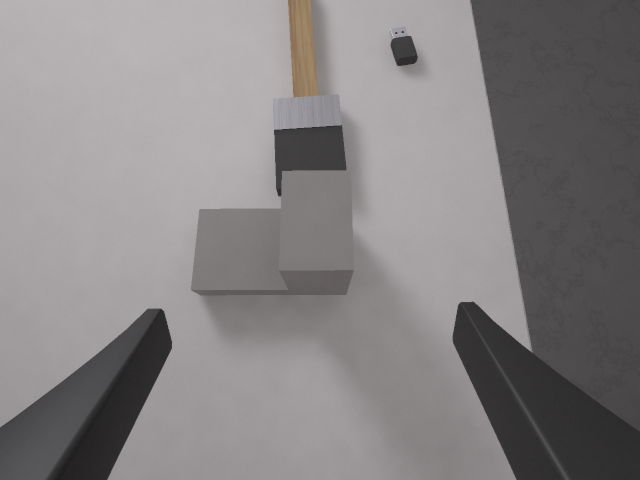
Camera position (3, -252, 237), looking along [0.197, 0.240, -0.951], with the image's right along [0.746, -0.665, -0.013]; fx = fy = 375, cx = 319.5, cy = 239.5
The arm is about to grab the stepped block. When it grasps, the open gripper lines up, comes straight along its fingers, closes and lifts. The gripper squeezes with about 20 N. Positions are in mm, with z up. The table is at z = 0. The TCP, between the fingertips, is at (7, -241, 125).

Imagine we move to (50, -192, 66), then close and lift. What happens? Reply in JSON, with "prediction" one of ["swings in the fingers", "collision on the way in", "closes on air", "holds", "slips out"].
{"prediction": "holds"}

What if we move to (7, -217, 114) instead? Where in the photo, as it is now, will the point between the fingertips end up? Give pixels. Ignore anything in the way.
(264, 272)

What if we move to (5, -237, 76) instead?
(304, 331)

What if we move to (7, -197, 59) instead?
(256, 268)

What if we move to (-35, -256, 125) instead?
(228, 477)
